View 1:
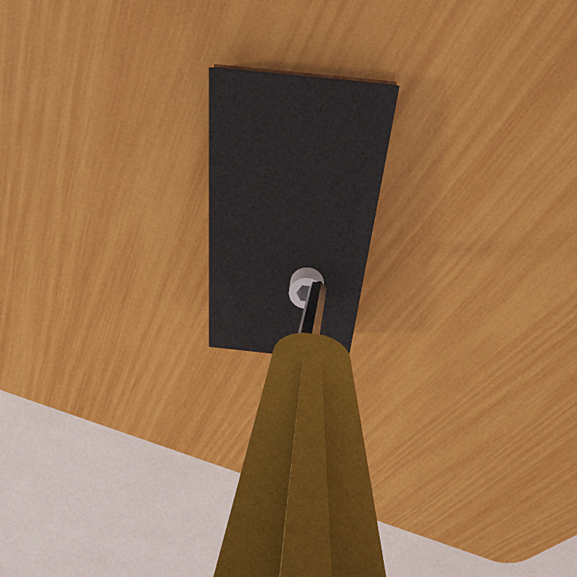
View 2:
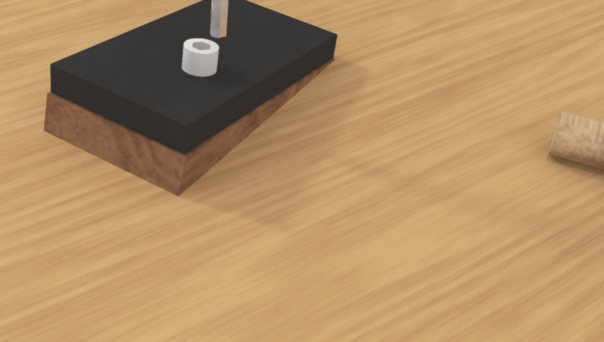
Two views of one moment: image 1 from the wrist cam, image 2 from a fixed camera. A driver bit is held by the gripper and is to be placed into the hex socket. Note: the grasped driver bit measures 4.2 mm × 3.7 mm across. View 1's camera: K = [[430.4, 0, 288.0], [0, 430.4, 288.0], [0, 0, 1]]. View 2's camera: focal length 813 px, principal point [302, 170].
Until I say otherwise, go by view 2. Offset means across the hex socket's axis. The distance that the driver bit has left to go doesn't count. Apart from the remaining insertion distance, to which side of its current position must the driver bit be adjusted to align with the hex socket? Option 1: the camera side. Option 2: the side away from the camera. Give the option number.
1

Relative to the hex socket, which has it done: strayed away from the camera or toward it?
away

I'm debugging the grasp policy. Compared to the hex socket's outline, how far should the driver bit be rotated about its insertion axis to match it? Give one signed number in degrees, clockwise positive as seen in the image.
11°

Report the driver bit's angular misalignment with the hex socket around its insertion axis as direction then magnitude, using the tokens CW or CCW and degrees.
CCW 11

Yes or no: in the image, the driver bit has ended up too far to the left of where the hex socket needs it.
No

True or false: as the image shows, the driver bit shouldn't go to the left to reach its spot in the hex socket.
False

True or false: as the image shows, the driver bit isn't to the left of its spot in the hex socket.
True

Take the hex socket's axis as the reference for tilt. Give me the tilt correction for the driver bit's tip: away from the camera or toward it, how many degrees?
Away from the camera, 5°

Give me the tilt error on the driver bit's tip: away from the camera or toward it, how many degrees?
Toward the camera, 5°
